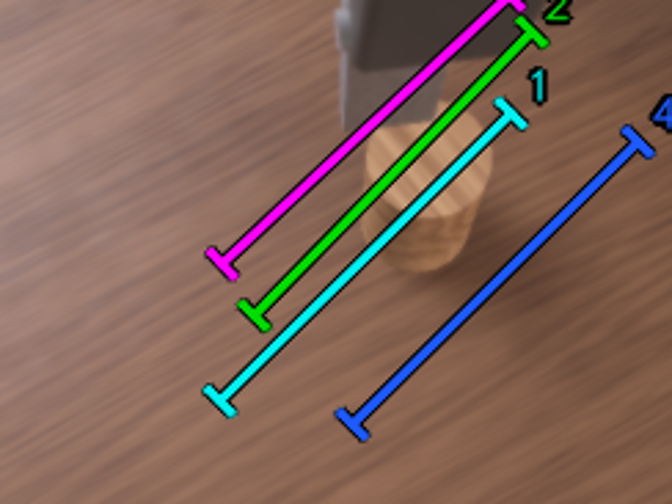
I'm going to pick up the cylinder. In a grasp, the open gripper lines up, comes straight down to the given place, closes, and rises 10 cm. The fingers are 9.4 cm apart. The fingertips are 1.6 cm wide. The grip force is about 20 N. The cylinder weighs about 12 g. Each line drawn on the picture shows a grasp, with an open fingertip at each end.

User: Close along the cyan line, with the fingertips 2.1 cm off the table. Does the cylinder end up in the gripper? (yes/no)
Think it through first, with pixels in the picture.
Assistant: Open fingertips: (219, 401) and (511, 113)
Way in: clear.
The fingers overlap it by 1.5 cm from their tips.
Width at the pads: 2.5 cm
Once gripped, the pads press on it head-on.
Weight: about 12 g
Center of mass: (421, 191), 0.2 cm horizontally from the middle of where it's gripped
The pads can hold that.
Answer: yes
